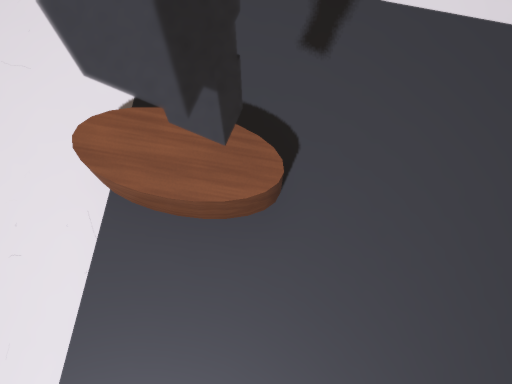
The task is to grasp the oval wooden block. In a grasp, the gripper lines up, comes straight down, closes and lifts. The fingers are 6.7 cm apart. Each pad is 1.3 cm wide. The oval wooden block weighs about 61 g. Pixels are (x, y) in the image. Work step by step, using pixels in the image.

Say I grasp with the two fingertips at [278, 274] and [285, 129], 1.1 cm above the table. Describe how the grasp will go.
Way in: clear.
The fingers overlap it by 2.6 cm from their tips.
They meet a corner or a slope.
That's too steep for friction to hold.
Answer: It slips out as the fingers close.
